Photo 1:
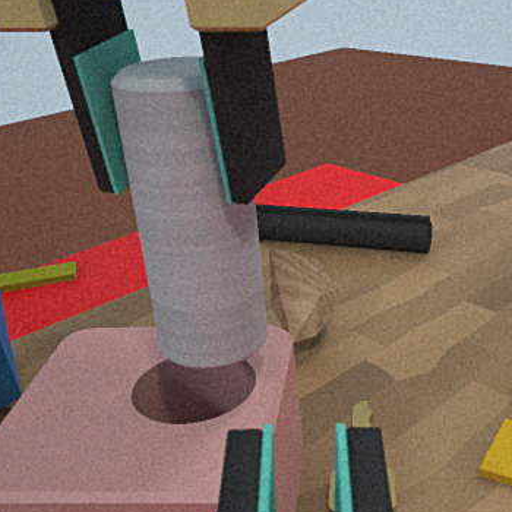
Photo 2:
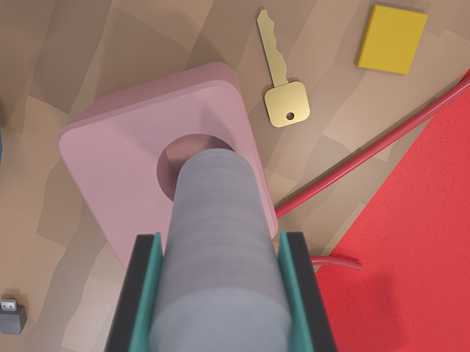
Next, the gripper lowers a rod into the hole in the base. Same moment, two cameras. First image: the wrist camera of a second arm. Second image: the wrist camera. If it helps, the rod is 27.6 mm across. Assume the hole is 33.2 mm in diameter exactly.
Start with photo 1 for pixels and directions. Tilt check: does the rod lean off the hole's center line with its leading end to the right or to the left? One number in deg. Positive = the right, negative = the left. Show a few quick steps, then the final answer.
Leading end at [215, 343]
50 mm back along its center line: [188, 156]
If it were straight, that would be at [184, 155]
The difference has a component of 4.0 px to the right
At about 4.52 px/mm, that's 4.0 / 4.52 = 0.9 mm
Its back end leans asin(0.9 / 50) = 1° that way, so its leading end points to the left
So: -1
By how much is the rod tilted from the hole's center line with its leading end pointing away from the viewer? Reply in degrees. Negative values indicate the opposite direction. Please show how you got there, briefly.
If it were straight, the rod would be seen about 59° from end-on
It's seen about 58° from end-on
Its back end leans 59 - 58 = 1° toward the viewer, so its leading end points away from the viewer
So: 1
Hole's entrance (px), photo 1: [194, 384]
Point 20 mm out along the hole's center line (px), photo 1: [182, 320]
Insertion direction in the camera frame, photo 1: [0.05, 0.87, 0.49]
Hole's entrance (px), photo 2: [199, 173]
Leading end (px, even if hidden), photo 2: [216, 182]
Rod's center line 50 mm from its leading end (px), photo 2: [220, 279]
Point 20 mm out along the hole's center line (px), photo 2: [196, 199]
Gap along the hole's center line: 12.6 mm
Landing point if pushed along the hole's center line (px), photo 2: [217, 167]
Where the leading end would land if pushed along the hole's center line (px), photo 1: [221, 383]
